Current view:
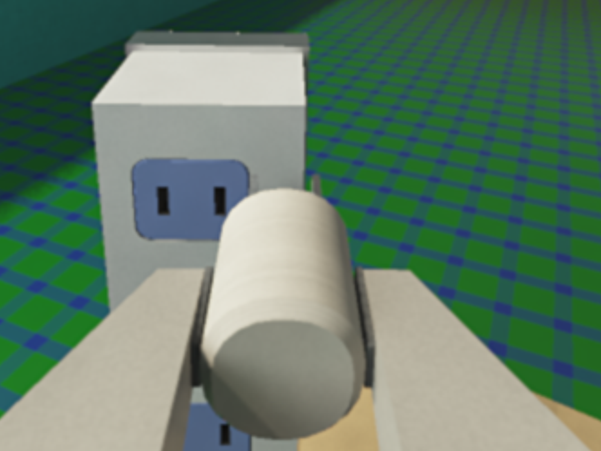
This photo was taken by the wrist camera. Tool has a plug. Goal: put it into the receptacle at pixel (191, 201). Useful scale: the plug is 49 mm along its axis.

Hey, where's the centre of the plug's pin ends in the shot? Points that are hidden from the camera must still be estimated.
[285, 186]
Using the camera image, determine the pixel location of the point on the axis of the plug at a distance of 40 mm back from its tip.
[283, 332]
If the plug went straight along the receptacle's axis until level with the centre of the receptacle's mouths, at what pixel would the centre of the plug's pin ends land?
[285, 169]
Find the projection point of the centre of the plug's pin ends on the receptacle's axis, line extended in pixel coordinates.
[186, 219]
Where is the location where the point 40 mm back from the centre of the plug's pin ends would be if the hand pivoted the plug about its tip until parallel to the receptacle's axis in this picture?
[283, 332]
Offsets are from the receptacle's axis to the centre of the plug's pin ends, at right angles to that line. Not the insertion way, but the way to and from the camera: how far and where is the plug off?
11 mm too close to the camera
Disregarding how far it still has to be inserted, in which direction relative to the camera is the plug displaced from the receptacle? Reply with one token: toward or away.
toward
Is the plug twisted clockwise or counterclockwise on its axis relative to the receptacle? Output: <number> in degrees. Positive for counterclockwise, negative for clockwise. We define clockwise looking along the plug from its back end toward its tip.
0
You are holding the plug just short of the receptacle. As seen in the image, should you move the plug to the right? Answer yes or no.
No
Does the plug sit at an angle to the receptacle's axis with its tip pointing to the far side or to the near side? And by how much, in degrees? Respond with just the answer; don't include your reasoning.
0 degrees
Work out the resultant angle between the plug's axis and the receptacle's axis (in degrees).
0 degrees
